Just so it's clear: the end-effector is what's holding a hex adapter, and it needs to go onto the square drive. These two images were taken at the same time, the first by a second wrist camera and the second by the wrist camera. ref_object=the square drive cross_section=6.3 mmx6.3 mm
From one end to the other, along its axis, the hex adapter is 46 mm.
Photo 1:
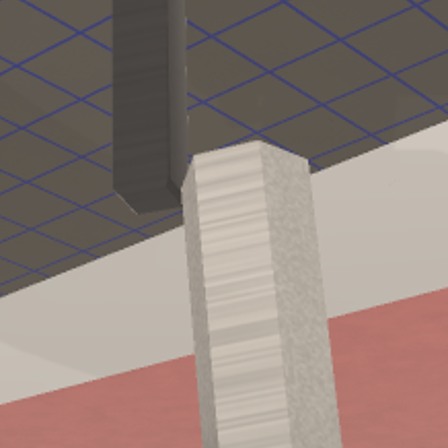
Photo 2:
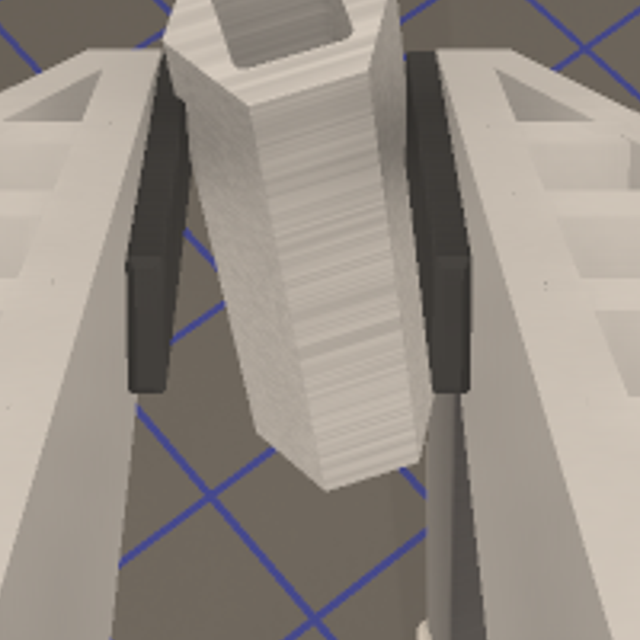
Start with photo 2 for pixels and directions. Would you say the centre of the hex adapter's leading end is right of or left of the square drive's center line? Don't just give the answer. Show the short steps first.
Leading end at [348, 405], square drive at [483, 316]
Gap along the axis ≈ 0.8 mm
Pushed straight on, it lands at [348, 411]
Its miss has a component of 135.1 px left
Scale that way ≈ 14.25 px/mm
Offset = 135.1 / 14.25 = 9.5 mm
Final answer: left
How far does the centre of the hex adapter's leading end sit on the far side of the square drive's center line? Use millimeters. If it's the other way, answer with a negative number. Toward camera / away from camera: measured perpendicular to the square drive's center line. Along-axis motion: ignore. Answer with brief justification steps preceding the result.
Photo 2: leading end at [348, 405], square drive at [483, 316]
Photo 1: leading end at [243, 171], square drive at [151, 200]
Let g be the gap along the axis, d the offset away from photo 2's camera, and s the offset to the right in photo 2
s ≈ -9.5 mm
In photo 2 it looks -6.5 mm out along the axis: 0.51 g + 0.86 d + 0.05 s = -6.5
In photo 1 it looks -2.8 mm out along the axis: 0.9 g + 0.44 d + 0.02 s = -2.8
Solving: g = 0.7 mm, d = -7.4 mm
Final answer: -7.4
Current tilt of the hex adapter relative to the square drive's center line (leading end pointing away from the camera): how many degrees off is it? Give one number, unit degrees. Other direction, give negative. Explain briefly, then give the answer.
Leading end at [348, 405]
30 mm back along its center line: [307, 169]
If it were straight, that would be at [336, 160]
The difference has a component of 8.7 px toward the camera
At about 14.03 px/mm, that's 8.7 / 14.03 = 0.6 mm
Its tail end leans asin(0.6 / 30) = 1° that way, so its leading end points away from the camera
Final answer: +1
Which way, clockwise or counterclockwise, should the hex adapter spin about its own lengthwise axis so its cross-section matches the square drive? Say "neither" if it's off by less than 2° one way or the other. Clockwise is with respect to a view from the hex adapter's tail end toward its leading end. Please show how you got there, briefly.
Across its leading end, its midline runs from [262, 432] to [433, 379]
Matched to the square drive, that would run from [263, 434] to [432, 378]
So it's rolled about 1° clockwise
Final answer: neither
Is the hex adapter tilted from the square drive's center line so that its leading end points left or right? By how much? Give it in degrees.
right, 3°
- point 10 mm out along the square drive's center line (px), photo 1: [152, 290]
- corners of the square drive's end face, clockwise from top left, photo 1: [117, 194], [166, 185], [184, 206], [137, 215]
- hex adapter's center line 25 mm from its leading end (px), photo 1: [267, 410]
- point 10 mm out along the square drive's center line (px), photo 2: [485, 240]
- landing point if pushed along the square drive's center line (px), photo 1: [243, 164]
